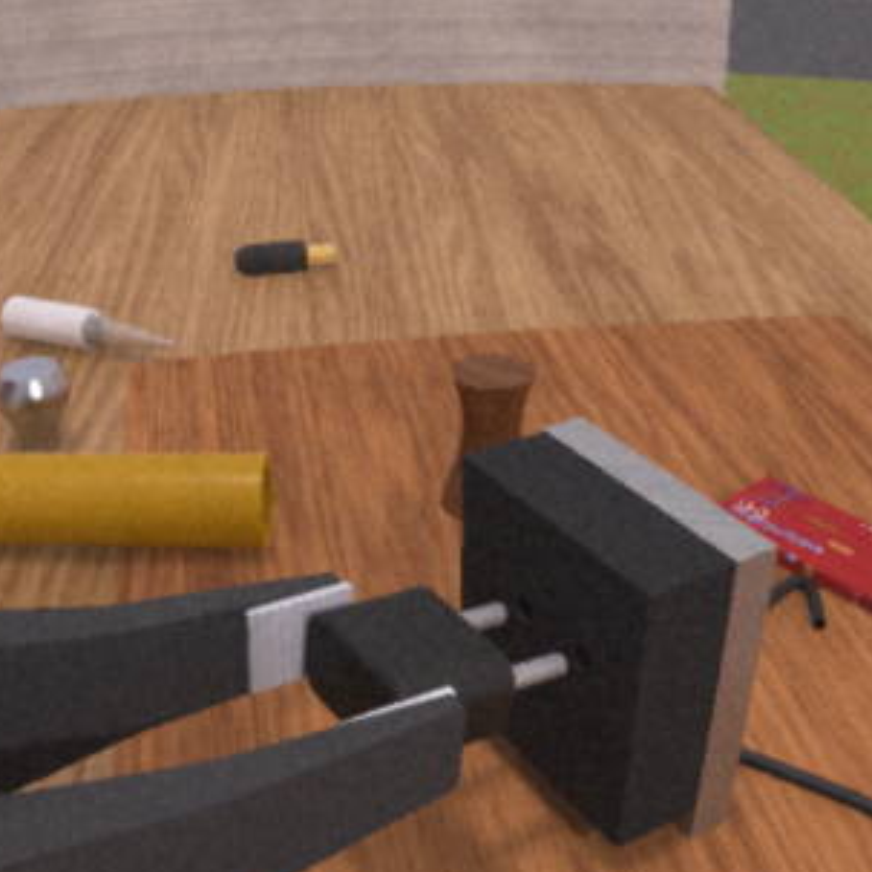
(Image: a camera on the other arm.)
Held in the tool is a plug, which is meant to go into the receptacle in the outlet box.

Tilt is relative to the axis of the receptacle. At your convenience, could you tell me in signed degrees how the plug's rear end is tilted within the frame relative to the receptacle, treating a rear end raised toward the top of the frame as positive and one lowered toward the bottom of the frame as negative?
+3.6°
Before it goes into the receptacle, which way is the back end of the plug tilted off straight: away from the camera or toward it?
The back end is tilted 6.4° toward the camera.
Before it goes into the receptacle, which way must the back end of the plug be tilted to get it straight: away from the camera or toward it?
The back end must be tilted 6.4° away from the camera.
